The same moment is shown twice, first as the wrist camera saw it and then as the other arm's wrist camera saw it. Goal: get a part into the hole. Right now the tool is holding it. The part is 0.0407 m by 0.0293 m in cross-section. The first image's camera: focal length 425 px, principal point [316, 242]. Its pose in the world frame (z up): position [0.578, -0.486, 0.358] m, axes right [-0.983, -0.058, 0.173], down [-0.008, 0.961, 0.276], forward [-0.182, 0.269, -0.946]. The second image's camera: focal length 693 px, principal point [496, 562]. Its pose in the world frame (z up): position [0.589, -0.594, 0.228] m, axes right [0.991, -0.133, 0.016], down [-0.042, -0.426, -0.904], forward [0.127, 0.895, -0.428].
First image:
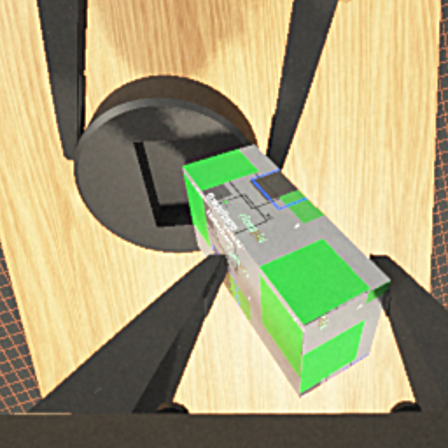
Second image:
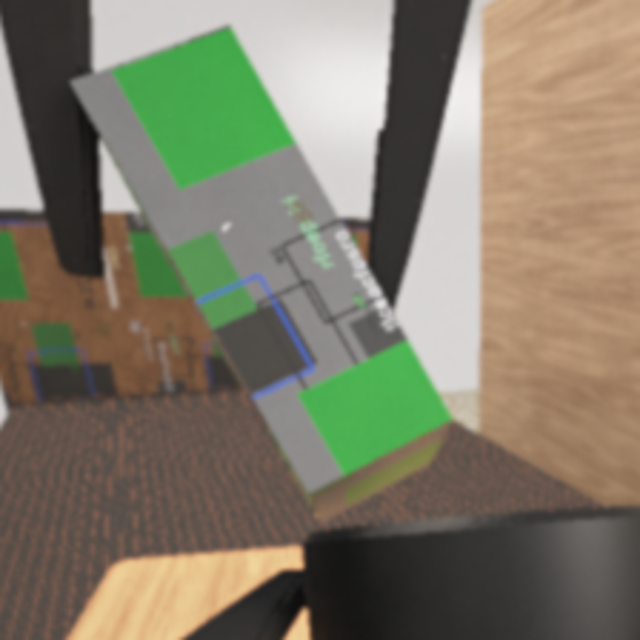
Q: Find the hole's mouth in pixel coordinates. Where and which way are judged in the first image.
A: [183, 185]

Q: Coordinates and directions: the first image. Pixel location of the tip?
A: [224, 197]

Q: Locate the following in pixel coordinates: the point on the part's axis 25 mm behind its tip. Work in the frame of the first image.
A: [254, 233]

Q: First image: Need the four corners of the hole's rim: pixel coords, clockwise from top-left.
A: [132, 142], [213, 137], [225, 221], [156, 227]

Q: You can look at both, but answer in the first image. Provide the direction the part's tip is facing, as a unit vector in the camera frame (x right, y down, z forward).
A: [-0.56, -0.61, 0.56]

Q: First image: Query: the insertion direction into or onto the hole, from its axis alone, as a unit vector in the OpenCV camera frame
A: [-0.17, -0.64, 0.75]

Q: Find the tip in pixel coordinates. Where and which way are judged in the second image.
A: [378, 477]

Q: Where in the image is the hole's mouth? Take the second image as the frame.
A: [464, 521]

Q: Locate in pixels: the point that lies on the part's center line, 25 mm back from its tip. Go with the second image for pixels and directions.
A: [318, 371]

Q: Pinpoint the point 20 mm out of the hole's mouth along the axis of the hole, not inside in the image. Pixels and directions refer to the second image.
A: [456, 427]

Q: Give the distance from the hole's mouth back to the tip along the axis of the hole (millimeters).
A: 10

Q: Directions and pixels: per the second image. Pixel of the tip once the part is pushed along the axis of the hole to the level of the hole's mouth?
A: [383, 527]

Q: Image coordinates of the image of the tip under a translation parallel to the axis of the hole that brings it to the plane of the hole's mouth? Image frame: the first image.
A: [224, 183]

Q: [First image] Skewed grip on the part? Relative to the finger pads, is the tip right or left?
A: Left

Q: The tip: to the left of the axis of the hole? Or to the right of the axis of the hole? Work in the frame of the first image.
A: Right

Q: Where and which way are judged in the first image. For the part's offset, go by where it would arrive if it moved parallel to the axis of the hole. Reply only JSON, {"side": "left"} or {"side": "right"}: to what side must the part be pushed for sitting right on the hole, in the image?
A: {"side": "left"}

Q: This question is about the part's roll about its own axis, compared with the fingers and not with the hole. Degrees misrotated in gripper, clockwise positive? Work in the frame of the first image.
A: +2°

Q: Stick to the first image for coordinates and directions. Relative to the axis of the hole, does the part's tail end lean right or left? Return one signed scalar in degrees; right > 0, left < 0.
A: 25

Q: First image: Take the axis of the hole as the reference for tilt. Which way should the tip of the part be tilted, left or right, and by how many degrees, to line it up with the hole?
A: Right, 25 degrees
